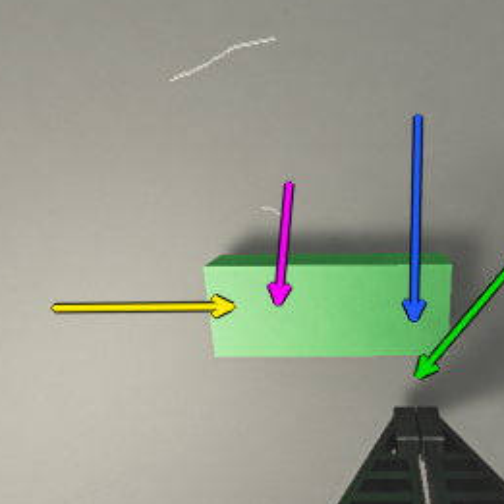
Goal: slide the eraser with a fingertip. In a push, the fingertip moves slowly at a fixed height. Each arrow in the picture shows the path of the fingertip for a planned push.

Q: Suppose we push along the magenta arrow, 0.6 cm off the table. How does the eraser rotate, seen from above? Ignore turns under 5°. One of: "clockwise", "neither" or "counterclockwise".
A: counterclockwise
